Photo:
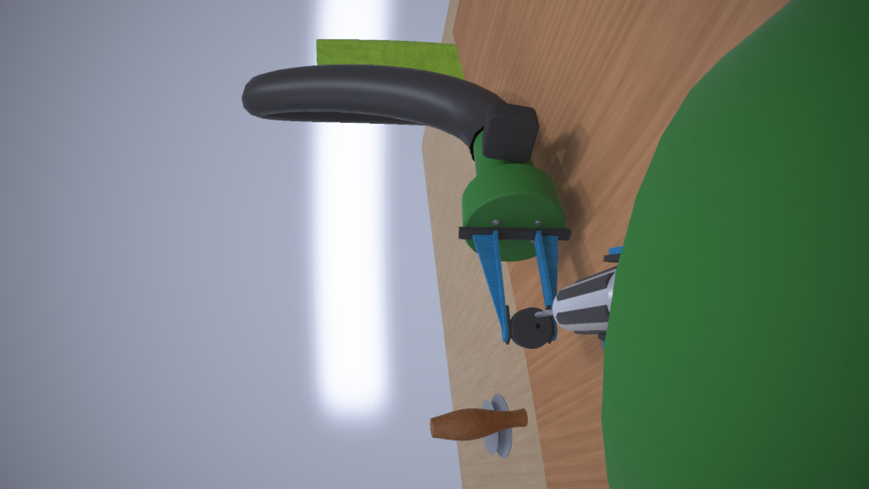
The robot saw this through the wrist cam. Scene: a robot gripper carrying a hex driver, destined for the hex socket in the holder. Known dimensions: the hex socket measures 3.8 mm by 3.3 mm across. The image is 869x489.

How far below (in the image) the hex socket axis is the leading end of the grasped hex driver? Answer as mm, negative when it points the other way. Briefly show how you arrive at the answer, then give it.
Tip at (537, 314), hex socket at (538, 326)
Gap along the axis ≈ 14.5 mm
Pushed straight in, it lands at (532, 315)
Its miss has a component of 10.7 px toward the top of the picture
Scale that way ≈ 1.52 px/mm
Offset = 10.7 / 1.52 = 7.0 mm
Final answer: -7.0

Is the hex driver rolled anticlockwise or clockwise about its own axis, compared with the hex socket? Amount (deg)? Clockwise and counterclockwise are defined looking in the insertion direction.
Hard to tell from this view: somewhere between 2° clockwise and 44° anticlockwise. A closer look or another angle would help.

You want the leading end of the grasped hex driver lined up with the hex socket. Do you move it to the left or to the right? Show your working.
Tip at (537, 314), hex socket at (538, 326)
Gap along the axis ≈ 14.5 mm
Pushed straight in, it lands at (532, 315)
Its miss has a component of 5.6 px to the left
Scale that way ≈ 1.49 px/mm
Offset = 5.6 / 1.49 = 3.8 mm
Final answer: right

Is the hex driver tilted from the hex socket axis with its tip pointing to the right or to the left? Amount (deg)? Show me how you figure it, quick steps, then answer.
Tip at (537, 314)
50 mm back along its center line: (558, 311)
If it were straight, that would be at (557, 311)
The difference has a component of 1.5 px to the right
At about 1.88 px/mm, that's 1.5 / 1.88 = 0.8 mm
Its back end leans asin(0.8 / 50) = 1° that way, so its tip points to the left
Final answer: left, 1°

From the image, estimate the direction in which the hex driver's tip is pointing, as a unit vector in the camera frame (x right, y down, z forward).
[0.01, 0.20, 0.98]

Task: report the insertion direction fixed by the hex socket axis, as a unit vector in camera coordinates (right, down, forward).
[0.03, 0.19, 0.98]
